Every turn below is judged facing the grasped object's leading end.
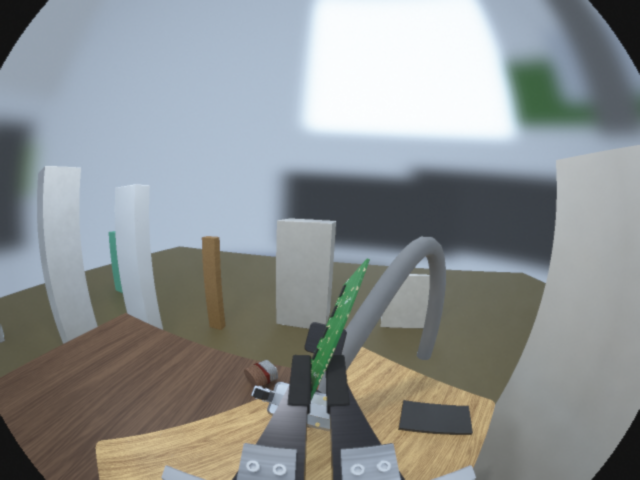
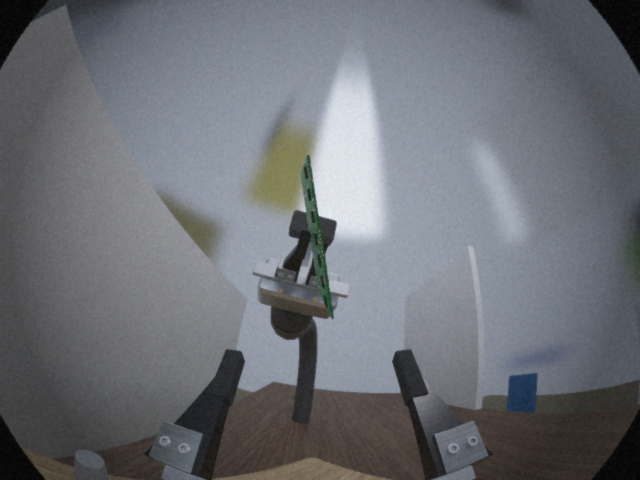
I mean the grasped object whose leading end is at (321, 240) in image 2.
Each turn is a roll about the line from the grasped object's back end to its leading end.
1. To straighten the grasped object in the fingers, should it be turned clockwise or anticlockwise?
clockwise
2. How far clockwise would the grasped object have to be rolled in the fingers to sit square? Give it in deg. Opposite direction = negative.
23.5
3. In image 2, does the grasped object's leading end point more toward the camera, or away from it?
toward
